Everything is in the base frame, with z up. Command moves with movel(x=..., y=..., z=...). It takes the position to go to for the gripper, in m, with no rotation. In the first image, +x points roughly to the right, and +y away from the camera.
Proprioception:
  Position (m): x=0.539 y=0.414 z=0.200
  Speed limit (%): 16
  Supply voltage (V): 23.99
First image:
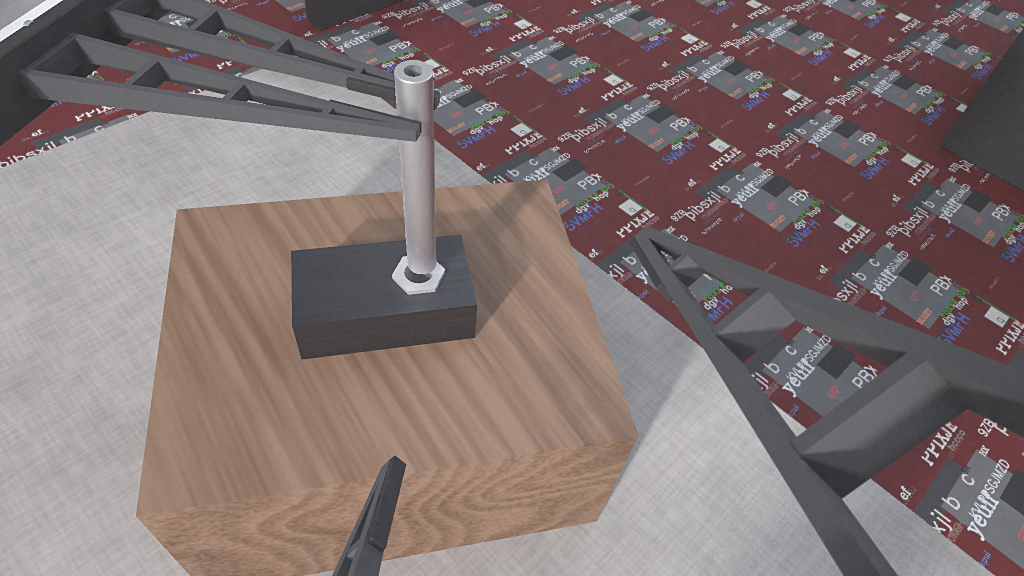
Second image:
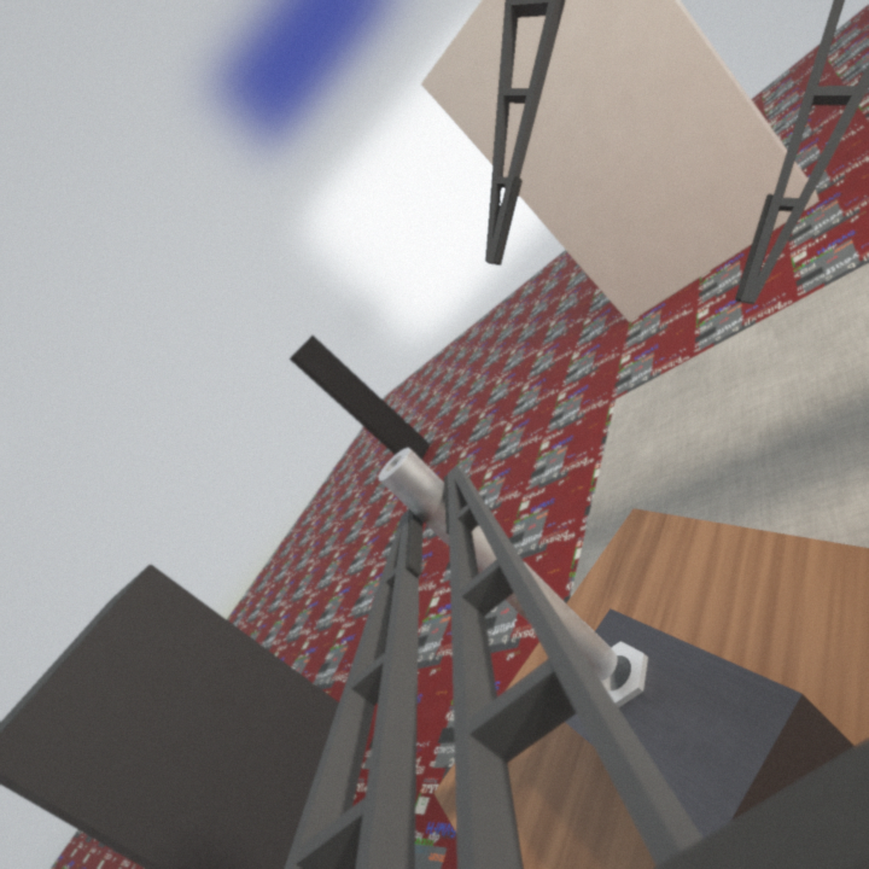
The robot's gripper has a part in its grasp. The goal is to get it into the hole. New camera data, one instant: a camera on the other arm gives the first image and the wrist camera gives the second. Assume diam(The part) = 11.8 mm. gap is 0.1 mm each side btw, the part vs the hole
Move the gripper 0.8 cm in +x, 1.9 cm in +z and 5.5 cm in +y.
movel(x=0.547, y=0.469, z=0.219)
